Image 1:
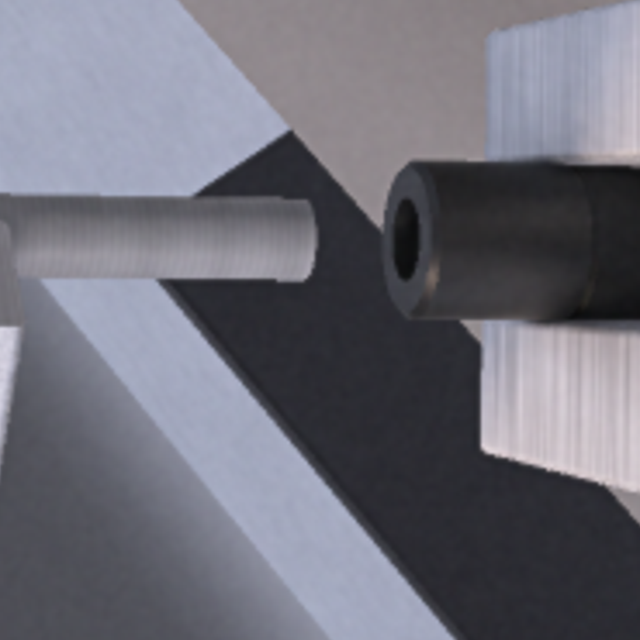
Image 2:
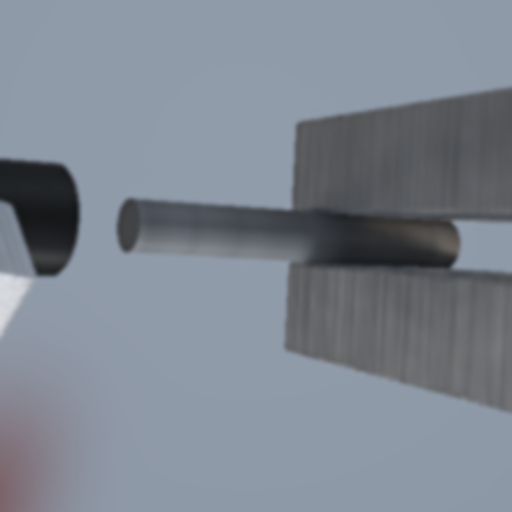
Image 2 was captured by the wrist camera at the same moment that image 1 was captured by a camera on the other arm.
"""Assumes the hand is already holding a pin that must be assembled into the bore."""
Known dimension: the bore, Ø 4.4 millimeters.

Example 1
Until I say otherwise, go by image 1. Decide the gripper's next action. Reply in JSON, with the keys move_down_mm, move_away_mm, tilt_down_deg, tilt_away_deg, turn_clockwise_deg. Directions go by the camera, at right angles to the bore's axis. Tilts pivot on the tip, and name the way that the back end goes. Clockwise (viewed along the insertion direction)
{"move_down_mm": -0.1, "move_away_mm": 0.1, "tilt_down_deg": 0, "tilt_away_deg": 0, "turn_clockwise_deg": 0}
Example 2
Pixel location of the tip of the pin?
[304, 239]
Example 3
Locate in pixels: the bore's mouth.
[405, 239]
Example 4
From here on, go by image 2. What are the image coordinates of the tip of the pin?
[128, 225]
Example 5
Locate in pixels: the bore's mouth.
[59, 220]
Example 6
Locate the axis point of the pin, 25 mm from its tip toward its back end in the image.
[403, 242]
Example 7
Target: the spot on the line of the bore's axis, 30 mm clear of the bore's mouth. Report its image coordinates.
[397, 239]
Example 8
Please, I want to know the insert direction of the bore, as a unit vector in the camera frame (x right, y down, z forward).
[-0.87, -0.07, -0.49]
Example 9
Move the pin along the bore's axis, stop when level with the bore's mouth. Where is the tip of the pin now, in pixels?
[59, 221]
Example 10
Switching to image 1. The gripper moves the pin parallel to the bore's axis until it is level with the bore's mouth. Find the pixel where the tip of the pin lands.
[406, 241]
